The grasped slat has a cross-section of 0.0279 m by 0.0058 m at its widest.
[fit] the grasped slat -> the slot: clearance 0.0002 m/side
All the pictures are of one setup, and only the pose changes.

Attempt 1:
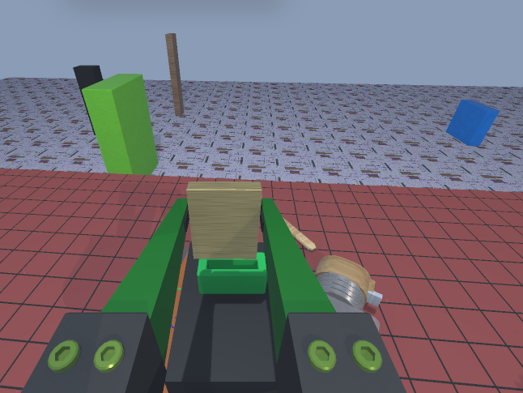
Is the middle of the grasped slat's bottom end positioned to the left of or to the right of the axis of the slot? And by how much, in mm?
Left, 4 mm

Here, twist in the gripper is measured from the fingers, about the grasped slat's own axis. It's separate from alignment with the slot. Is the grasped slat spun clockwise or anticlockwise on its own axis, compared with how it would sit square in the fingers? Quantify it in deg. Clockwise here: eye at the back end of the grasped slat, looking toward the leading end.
0 degrees

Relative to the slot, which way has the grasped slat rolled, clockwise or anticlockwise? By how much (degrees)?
0 degrees

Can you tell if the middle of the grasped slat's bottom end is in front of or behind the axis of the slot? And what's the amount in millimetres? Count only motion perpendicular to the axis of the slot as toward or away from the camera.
In front, 16 mm

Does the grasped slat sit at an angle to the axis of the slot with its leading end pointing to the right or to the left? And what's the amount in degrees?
0 degrees
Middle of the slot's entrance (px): (232, 263)
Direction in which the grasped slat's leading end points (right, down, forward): [-0.01, 0.85, 0.53]

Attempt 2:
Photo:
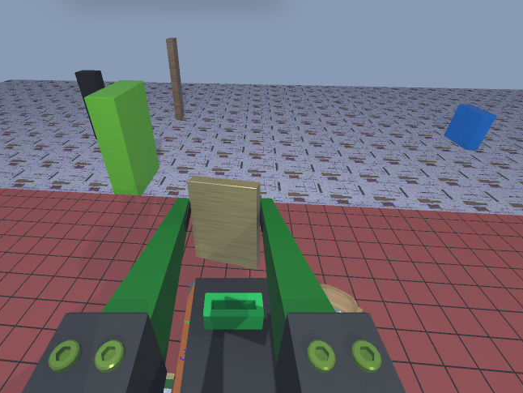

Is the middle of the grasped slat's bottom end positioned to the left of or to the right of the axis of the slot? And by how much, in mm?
Left, 3 mm

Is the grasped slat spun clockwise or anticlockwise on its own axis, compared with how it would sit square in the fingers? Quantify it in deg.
Clockwise, 20 degrees

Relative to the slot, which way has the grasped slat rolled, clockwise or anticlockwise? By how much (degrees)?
Clockwise, 19 degrees

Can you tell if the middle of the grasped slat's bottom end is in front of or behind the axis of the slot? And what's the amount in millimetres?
In front, 19 mm

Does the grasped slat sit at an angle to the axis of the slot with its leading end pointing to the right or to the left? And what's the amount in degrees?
Right, 2 degrees
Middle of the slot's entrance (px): (233, 304)
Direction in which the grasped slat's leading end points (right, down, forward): [0.04, 0.92, 0.40]

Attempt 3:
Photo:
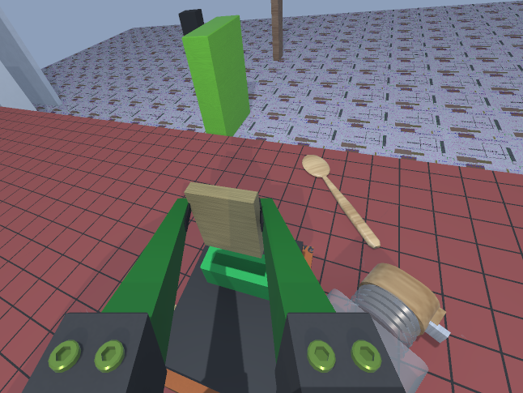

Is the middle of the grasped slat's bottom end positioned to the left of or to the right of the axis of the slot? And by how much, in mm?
0 mm

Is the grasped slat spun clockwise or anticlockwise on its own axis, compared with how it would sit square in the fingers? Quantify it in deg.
Clockwise, 20 degrees

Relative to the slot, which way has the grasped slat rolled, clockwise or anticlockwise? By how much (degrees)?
0 degrees

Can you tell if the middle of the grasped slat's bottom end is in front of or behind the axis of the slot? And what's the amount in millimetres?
0 mm

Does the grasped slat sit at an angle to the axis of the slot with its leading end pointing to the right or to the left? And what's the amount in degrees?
0 degrees
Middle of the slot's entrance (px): (238, 263)
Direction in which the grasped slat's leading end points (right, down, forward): [0.15, 0.72, 0.68]

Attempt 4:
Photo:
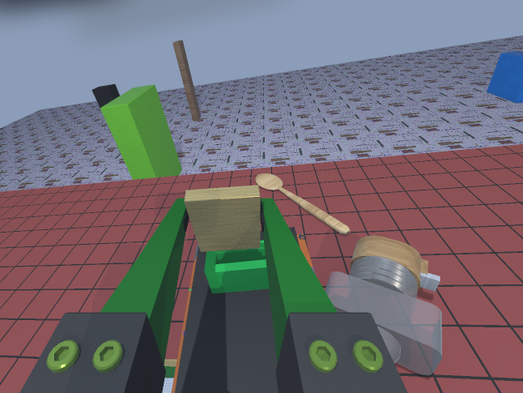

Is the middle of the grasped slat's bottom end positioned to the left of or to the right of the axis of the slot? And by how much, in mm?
Left, 6 mm

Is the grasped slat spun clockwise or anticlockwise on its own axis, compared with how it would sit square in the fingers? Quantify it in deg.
Anticlockwise, 2 degrees

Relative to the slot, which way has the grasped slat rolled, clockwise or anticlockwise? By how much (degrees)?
Anticlockwise, 1 degree

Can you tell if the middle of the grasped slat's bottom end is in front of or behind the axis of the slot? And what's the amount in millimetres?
Behind, 5 mm

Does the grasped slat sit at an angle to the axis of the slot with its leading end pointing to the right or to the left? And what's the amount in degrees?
Left, 3 degrees
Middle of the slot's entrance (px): (245, 255)
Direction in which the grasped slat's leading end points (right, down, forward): [0.08, 0.69, 0.72]
